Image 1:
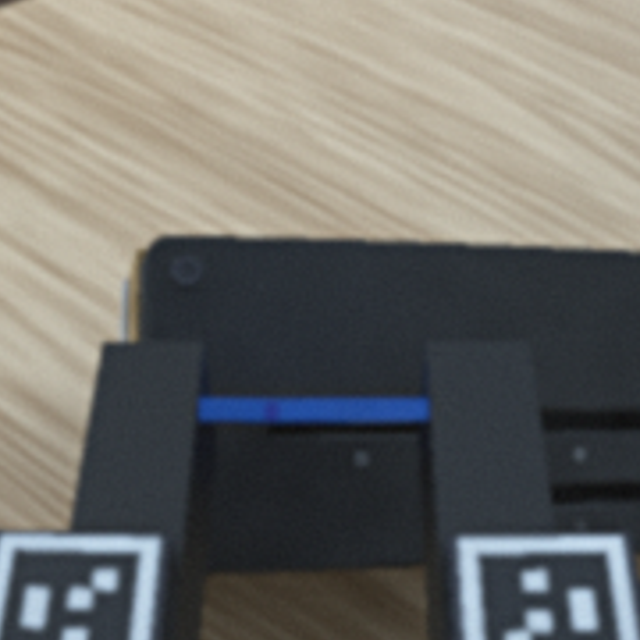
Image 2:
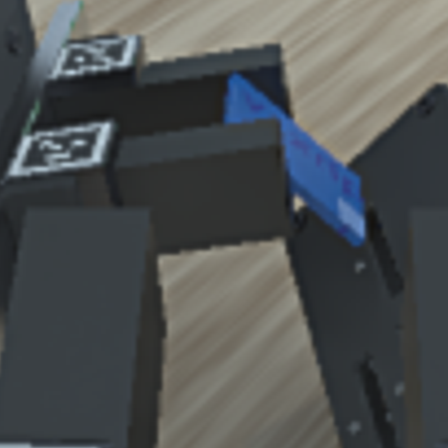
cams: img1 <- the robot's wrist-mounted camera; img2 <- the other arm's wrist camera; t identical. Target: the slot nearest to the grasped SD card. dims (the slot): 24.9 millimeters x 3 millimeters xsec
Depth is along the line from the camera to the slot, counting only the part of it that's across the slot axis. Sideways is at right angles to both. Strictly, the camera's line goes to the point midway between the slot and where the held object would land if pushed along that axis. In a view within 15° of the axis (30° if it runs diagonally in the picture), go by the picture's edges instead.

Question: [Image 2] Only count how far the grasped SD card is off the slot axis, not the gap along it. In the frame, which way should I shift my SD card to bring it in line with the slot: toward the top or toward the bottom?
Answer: bottom

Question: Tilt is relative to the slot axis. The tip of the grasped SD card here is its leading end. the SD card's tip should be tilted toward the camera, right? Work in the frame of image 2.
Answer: no

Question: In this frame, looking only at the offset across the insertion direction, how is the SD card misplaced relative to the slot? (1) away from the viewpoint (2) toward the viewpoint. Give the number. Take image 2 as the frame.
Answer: 1

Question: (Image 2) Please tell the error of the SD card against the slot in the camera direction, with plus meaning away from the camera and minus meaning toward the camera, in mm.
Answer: +6 mm

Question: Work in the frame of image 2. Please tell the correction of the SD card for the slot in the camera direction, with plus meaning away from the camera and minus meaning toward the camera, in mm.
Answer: -6 mm

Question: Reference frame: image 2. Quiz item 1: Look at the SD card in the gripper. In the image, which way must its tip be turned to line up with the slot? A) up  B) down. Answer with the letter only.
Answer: A

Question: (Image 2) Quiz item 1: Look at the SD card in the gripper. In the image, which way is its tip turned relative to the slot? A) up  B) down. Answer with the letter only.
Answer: B
